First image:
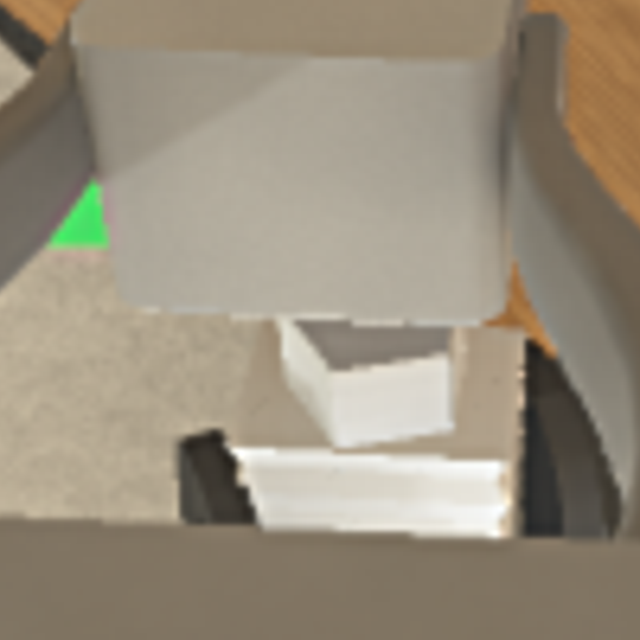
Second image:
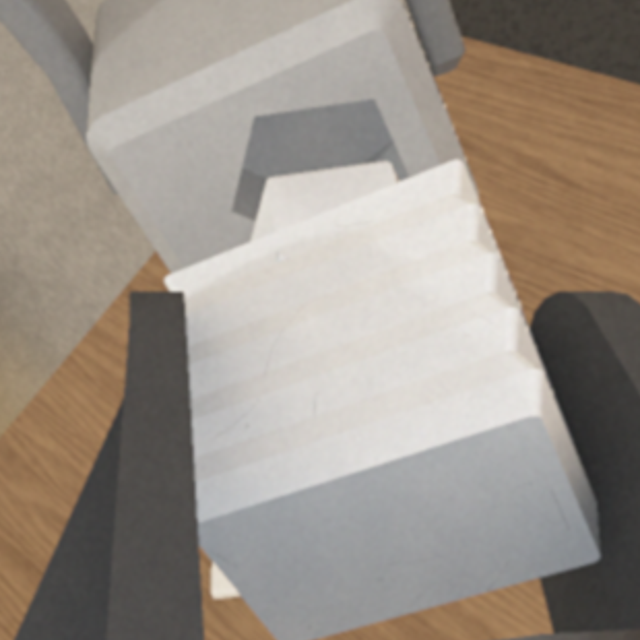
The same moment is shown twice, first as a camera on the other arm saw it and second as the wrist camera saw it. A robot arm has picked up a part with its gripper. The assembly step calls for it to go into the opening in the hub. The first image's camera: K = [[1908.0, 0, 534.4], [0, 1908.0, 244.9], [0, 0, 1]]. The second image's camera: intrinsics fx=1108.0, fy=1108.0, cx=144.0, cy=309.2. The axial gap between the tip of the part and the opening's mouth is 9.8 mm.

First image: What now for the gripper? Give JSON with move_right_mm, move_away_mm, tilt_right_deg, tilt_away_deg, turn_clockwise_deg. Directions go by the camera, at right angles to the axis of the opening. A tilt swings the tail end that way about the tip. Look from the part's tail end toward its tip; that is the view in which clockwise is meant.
{"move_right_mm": -0.1, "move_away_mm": 0.2, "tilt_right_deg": 0, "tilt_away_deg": 0, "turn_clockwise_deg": 0}
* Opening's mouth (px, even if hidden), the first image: (369, 230)
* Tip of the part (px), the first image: (376, 313)
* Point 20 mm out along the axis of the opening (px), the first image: (380, 390)
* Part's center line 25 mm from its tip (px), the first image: (389, 498)
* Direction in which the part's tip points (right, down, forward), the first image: [0.00, -0.78, -0.62]
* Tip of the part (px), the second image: (332, 232)
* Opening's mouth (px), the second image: (319, 174)
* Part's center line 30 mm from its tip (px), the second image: (382, 476)
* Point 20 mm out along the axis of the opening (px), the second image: (346, 304)
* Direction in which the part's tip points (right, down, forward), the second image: [0.00, -0.66, 0.75]
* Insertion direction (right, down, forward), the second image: [0.00, -0.66, 0.75]
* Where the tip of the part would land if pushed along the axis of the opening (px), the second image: (320, 173)
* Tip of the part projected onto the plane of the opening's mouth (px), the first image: (370, 231)

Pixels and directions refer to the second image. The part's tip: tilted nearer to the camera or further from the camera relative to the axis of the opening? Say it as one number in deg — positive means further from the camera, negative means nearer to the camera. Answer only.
0
